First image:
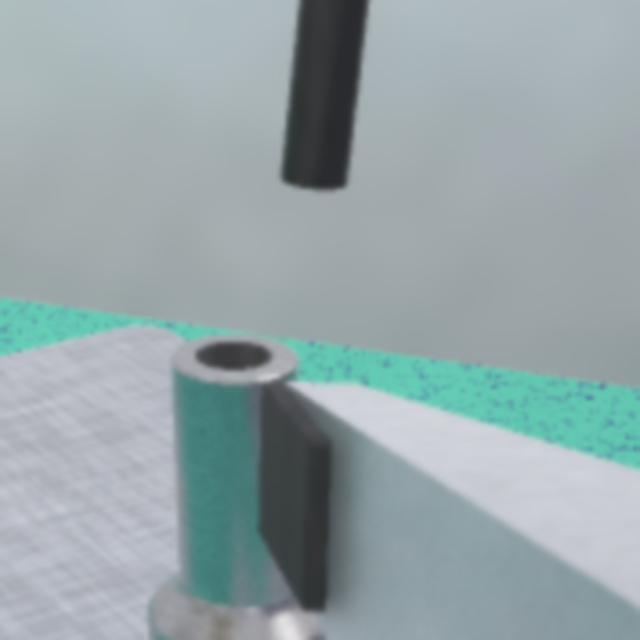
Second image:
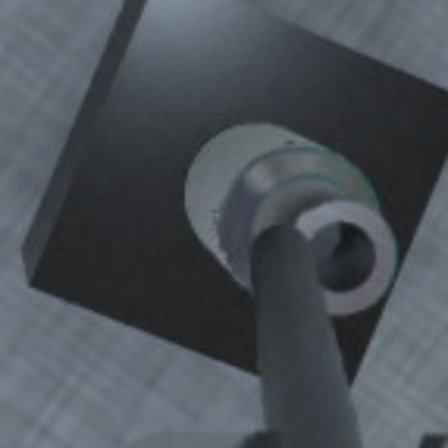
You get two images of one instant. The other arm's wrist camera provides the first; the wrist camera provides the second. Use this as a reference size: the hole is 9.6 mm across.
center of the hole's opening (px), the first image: (233, 355)
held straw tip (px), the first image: (313, 180)
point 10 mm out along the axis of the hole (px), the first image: (231, 280)
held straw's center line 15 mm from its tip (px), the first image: (327, 54)
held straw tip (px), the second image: (281, 255)
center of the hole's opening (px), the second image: (340, 257)
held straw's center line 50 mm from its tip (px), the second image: (294, 334)
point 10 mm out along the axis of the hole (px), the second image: (353, 266)
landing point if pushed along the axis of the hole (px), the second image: (255, 233)
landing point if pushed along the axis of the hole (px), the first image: (316, 378)
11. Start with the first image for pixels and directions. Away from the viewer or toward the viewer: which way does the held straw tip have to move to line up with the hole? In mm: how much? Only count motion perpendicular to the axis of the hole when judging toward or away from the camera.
away, 6.8 mm
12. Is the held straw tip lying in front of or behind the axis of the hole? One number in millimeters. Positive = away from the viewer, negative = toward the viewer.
-6.8
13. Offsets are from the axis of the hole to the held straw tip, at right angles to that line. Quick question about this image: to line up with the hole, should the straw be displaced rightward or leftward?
It should be displaced leftward.
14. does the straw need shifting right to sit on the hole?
no
